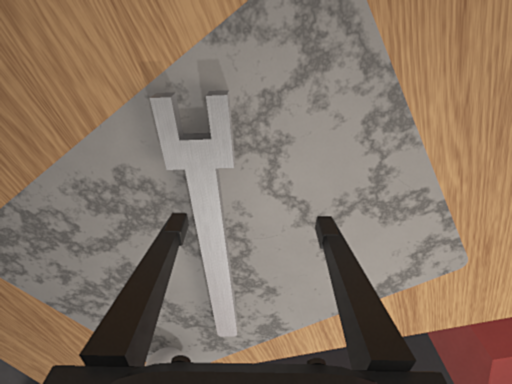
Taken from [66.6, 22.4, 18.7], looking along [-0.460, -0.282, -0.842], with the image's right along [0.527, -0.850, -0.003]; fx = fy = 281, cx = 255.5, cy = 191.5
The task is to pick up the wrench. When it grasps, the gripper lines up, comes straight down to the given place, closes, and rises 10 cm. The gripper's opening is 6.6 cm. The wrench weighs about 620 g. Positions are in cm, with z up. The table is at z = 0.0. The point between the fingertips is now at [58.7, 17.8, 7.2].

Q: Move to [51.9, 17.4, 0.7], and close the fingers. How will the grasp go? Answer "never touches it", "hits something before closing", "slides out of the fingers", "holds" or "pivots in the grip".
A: holds
